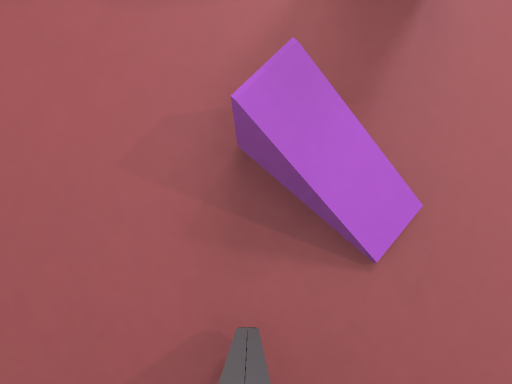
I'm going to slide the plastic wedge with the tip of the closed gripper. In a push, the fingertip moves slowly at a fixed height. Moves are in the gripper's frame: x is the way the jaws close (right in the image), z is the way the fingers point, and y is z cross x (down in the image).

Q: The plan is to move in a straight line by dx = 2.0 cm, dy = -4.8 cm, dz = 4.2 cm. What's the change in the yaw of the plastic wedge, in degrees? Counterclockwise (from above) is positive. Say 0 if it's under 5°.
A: 0

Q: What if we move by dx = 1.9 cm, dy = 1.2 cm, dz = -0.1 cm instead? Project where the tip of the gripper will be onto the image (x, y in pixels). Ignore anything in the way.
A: [302, 364]
